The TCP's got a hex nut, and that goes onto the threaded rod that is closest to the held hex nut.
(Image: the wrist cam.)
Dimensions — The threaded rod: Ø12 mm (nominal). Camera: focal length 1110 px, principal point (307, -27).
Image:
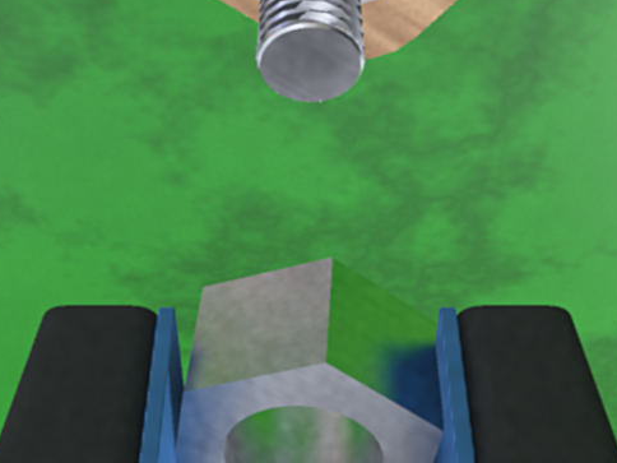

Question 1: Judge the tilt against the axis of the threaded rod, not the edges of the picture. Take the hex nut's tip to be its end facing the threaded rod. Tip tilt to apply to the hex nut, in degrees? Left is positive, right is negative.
+4°
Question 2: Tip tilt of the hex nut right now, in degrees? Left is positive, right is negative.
-4°
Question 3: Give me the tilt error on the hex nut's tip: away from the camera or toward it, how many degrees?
Away from the camera, 6°
